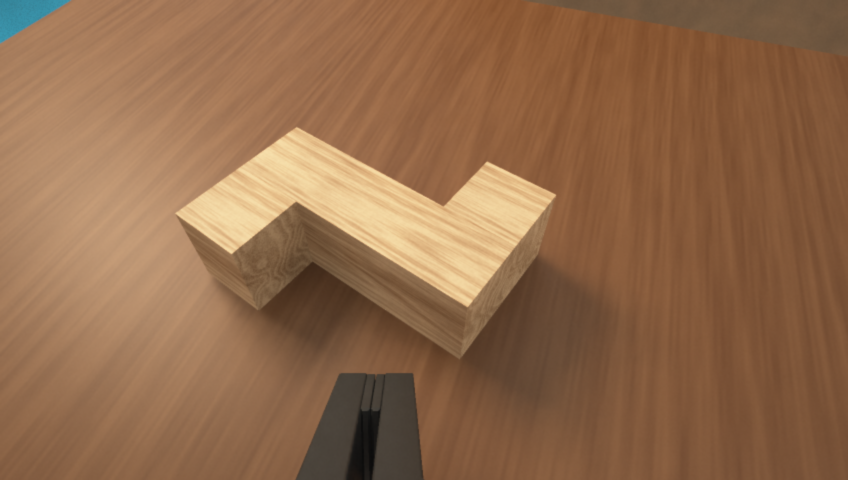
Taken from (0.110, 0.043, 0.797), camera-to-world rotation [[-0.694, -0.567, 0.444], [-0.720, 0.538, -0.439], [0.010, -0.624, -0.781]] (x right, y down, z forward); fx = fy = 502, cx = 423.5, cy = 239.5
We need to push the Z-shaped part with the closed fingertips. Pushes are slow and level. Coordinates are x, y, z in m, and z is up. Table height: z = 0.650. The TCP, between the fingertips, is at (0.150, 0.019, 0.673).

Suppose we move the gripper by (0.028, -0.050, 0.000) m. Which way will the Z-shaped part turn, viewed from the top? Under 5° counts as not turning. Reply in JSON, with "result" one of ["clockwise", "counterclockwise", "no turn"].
{"result": "counterclockwise"}
